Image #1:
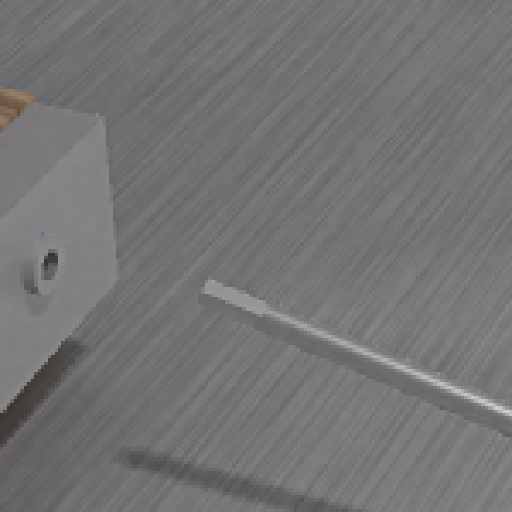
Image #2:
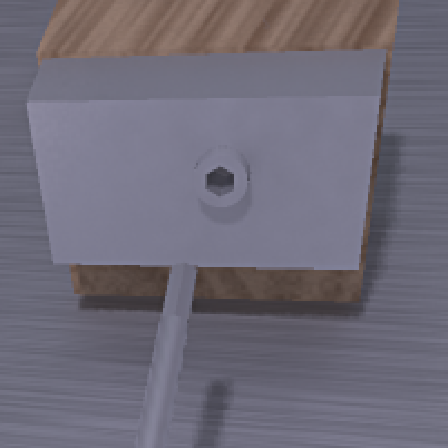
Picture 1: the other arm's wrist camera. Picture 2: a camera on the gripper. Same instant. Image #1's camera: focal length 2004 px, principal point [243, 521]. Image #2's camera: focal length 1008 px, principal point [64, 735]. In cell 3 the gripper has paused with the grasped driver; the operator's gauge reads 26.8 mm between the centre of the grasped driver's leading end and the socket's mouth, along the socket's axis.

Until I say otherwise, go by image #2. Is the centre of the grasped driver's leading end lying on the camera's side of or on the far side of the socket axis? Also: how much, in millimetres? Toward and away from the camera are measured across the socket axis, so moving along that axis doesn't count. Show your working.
Image #2: leading end at [184, 271], socket at [220, 181]
Image #1: leading end at [203, 291], socket at [50, 265]
Let g be the gap along the axis, d the offset away from image #2's camera, and s the offset to the right in image #2
s ≈ -2.3 mm
In image #2 it looks 12.8 mm out along the axis: 0.56 g + 0.83 d + 0.01 s = 12.8
In image #1 it looks 22.6 mm out along the axis: 0.89 g + 0.18 d + 0.41 s = 22.6
Solving: g = 27.0 mm, d = -2.8 mm
Answer: camera's side, 2.8 mm

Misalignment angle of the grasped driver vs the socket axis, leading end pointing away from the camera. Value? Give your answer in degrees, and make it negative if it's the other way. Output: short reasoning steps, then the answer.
If it were straight, the grasped driver would be seen about 38° from end-on
It's seen about 50° from end-on
Its back end leans 50 - 38 = 12° away from the camera, so its leading end points towards the camera
Answer: -12

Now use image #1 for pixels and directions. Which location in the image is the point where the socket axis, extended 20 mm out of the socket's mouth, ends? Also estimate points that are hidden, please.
[168, 292]

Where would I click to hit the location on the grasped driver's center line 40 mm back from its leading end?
[454, 396]

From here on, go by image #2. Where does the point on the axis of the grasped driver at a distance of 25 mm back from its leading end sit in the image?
[157, 410]

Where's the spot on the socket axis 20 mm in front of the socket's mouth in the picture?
[202, 259]

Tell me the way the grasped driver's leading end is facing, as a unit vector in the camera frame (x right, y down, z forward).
[0.19, -0.95, 0.26]

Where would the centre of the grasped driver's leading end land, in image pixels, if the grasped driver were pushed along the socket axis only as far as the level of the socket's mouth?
[210, 164]

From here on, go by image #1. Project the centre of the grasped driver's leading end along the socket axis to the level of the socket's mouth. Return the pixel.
[43, 254]
